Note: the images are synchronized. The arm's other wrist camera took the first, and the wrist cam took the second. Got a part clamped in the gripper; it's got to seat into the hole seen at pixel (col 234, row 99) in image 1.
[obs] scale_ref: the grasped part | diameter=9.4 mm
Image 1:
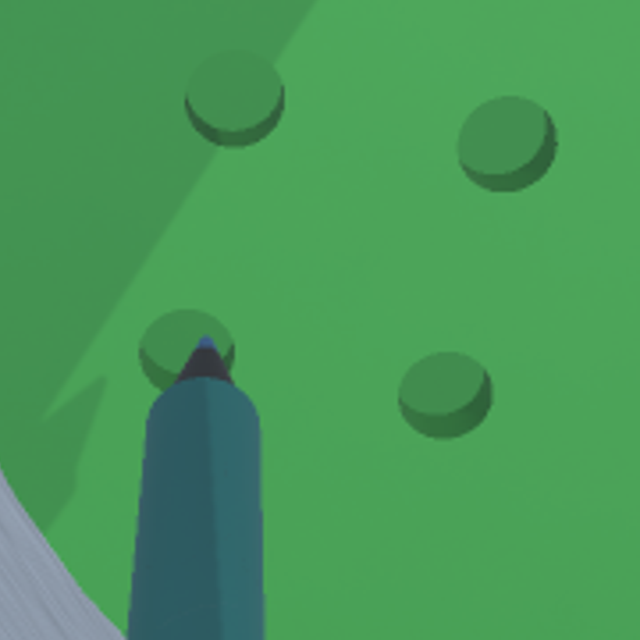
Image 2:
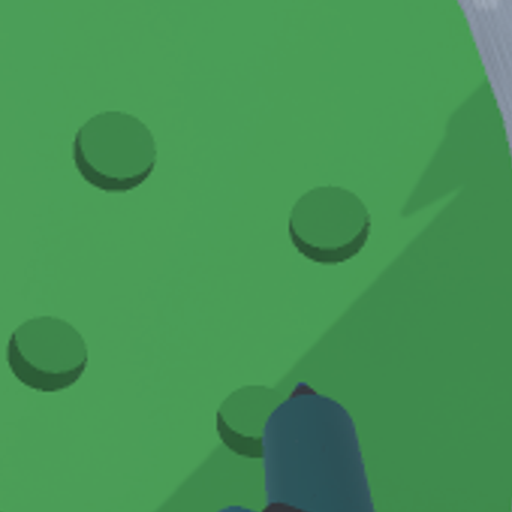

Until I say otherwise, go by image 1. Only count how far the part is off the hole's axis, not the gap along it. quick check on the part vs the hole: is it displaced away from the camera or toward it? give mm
away from the camera, 15.4 mm
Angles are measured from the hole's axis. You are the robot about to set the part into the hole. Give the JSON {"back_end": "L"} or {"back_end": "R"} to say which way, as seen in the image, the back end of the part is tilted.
{"back_end": "L"}
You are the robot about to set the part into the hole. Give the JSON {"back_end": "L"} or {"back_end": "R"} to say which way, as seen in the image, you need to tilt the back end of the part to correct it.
{"back_end": "R"}
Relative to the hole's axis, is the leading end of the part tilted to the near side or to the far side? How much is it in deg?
Near side, 4 deg
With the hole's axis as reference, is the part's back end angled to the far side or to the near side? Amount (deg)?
Far side, 4 deg
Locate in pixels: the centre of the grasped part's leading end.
[206, 339]
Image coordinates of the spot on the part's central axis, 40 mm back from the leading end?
[197, 578]
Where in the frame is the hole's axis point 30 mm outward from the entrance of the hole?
[243, 186]
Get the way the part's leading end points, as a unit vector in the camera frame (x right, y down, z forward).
[0.05, -0.43, 0.90]
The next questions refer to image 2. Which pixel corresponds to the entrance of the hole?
[255, 421]
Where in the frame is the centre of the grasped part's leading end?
[301, 385]
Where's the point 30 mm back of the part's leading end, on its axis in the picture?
[316, 486]
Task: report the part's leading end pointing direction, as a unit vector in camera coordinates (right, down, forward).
[-0.06, -0.22, 0.97]
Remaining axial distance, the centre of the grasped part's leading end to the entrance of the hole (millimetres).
25.6 mm
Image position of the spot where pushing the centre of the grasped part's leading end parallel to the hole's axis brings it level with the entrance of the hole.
[299, 310]
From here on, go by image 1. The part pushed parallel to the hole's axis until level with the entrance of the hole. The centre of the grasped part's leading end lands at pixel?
[203, 248]
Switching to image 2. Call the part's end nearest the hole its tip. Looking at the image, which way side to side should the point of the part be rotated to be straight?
Right
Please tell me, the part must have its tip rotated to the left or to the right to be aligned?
To the right.
